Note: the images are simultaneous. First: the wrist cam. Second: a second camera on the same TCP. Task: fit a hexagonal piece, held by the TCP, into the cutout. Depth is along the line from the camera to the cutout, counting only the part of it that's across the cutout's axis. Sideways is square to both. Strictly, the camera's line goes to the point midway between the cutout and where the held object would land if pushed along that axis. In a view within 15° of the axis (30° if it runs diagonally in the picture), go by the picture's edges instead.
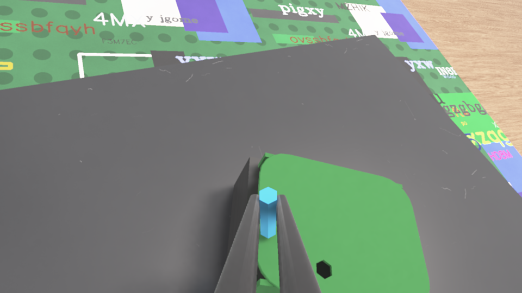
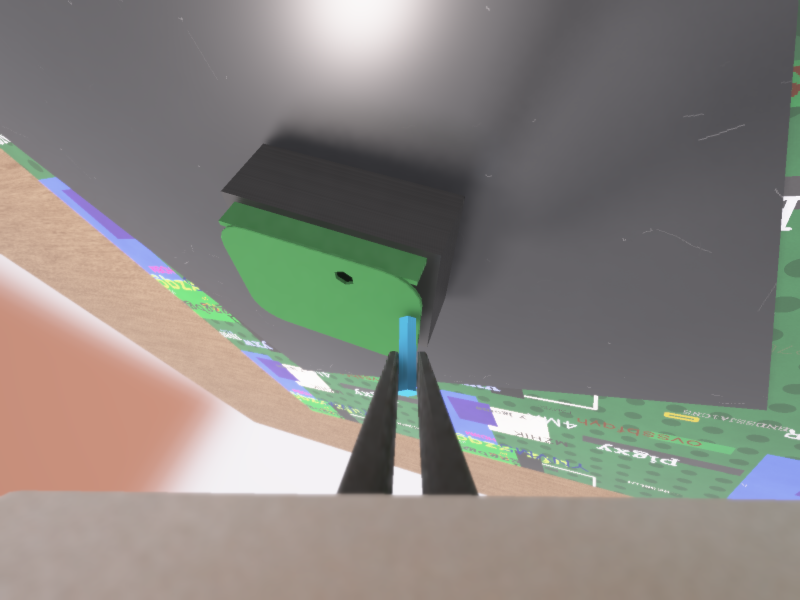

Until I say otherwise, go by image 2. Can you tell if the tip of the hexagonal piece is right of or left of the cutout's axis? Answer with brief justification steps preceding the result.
Tip at (407, 320), cutout at (344, 278)
Gap along the axis ≈ 2.7 mm
Pushed straight in, it lands at (409, 315)
Its miss has a component of 75.5 px right
Scale that way ≈ 2.08 px/mm
Offset = 75.5 / 2.08 = 36.3 mm
=> right
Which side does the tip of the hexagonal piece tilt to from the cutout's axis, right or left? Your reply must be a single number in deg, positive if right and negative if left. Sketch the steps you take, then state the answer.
Tip at (407, 320)
30 mm back along its center line: (407, 379)
If it were straight, that would be at (385, 374)
The difference has a component of 22.0 px right
At about 2.23 px/mm, that's 22.0 / 2.23 = 9.9 mm
Its tail end leans asin(9.9 / 30) = 19° that way, so its tip points left
=> -19
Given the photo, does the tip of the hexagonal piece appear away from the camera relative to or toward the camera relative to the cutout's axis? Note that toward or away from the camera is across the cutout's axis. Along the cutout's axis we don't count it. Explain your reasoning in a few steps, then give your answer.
Image 2: tip at (407, 320), cutout at (344, 278)
Image 1: tip at (268, 230), cutout at (324, 269)
Let g be the gap along the axis, d the offset away from image 2's camera, and s the offset to the right in image 2
s ≈ 36.2 mm
In image 2 it looks 3.1 mm out along the axis: 0.87 g + 0.5 d - 0.05 s = 3.1
In image 1 it looks -32.1 mm across the axis (down is positive): -0.61 d - 0.79 s = -32.1
Solving: g = 2.3 mm, d = 5.7 mm
=> away
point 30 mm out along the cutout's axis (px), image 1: (352, 249)
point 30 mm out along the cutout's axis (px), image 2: (315, 330)
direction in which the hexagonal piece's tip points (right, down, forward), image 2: [0.01, -0.85, 0.53]
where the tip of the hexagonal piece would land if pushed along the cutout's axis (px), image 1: (266, 232)
